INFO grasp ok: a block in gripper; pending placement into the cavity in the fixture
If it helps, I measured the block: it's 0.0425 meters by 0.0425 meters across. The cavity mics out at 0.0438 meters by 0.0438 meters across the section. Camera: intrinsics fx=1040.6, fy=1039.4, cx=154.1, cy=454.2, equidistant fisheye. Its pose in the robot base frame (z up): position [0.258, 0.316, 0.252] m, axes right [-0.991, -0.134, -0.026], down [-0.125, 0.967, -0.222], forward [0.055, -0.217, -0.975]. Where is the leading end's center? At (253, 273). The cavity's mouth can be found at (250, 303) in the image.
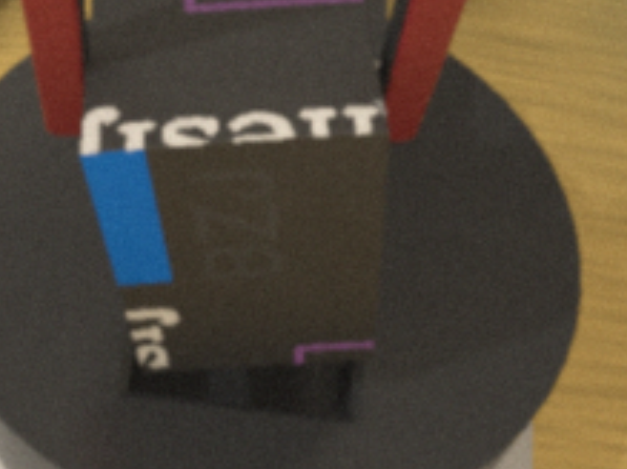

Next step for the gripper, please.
Tilt the block's tail end 8.1° to the right, pivoting on its leading end. Twist it 7.4° clockwise, as seen from its tail end. Shift the block 2 mm nearer to the camera. Then slide it straight in.

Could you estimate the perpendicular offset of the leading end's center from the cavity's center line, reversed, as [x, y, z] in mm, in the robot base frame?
[-0.3, 1.6, 0.3]

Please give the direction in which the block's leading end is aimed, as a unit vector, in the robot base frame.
[-0.14, 0.20, -0.97]

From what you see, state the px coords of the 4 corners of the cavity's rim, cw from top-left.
(156, 205), (360, 230), (351, 414), (127, 386)

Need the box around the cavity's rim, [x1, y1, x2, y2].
[127, 205, 360, 414]

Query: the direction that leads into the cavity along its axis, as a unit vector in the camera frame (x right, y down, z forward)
[0.00, 0.39, 0.92]

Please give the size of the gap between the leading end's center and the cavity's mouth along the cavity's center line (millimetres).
9 mm

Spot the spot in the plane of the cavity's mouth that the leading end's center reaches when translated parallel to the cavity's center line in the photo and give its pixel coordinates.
(249, 296)

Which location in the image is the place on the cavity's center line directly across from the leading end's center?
(253, 280)

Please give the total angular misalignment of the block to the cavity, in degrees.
8.2°
